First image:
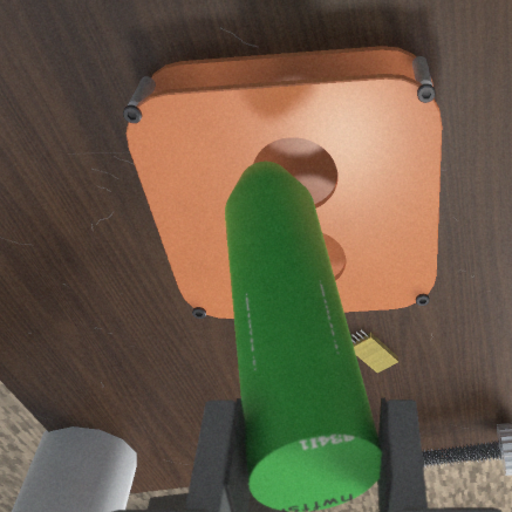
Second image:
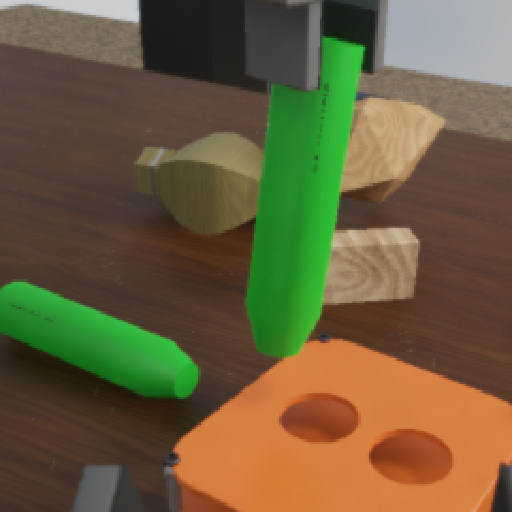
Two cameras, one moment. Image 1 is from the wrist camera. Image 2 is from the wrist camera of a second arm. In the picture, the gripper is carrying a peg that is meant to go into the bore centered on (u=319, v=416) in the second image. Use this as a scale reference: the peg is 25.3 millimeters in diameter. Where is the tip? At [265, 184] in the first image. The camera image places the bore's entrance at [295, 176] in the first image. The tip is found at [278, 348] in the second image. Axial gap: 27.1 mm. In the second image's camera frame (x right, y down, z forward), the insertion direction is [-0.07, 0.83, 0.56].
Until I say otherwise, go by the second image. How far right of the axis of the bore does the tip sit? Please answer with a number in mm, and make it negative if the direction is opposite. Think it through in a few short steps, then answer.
Tip at [278, 348], bore at [319, 416]
Gap along the axis ≈ 27.1 mm
Pushed straight in, it lands at [277, 409]
Its miss has a component of 42.2 px left
Scale that way ≈ 2.74 px/mm
Offset = 42.2 / 2.74 = 15.4 mm
Answer: -15.4
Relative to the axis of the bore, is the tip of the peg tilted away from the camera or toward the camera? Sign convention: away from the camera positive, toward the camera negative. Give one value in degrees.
-8
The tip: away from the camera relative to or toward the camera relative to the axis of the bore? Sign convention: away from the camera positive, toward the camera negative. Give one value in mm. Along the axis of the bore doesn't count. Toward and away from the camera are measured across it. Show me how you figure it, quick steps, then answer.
The second image: tip at [278, 348], bore at [319, 416]
The first image: tip at [265, 184], bore at [295, 176]
Let g be the gap along the axis, d the offset away from the second image's camera, and s the offset to the right in the second image
s ≈ -15.4 mm
In the second image it looks 23.0 mm out along the axis: 0.78 g + 0.62 d + 0.02 s = 23.0
In the first image it looks 3.2 mm out along the axis: 0.53 g - 0.6 d + 0.59 s = 3.2
Solving: g = 27.1 mm, d = 3.5 mm
Answer: 3.5
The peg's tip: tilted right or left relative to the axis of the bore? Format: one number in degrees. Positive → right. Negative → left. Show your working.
Tip at [278, 348]
50 mm back along its center line: [297, 207]
If it were straight, that would be at [279, 213]
The difference has a component of 17.5 px right
At about 3.19 px/mm, that's 17.5 / 3.19 = 5.5 mm
Its back end leans asin(5.5 / 50) = 6° that way, so its tip points left
Answer: -6
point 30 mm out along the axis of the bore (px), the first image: [290, 228]
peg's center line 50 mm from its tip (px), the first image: [285, 295]
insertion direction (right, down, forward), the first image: [-0.01, -0.70, 0.71]
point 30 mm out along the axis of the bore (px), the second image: [322, 347]
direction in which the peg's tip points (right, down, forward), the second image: [-0.17, 0.89, 0.42]
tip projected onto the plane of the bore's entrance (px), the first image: [272, 139]
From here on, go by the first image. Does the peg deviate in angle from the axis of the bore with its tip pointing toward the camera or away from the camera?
away
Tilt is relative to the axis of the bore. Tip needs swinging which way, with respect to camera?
Toward the camera.
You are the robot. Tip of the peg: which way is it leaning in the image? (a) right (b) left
b
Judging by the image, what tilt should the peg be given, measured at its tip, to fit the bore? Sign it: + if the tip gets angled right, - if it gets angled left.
10°
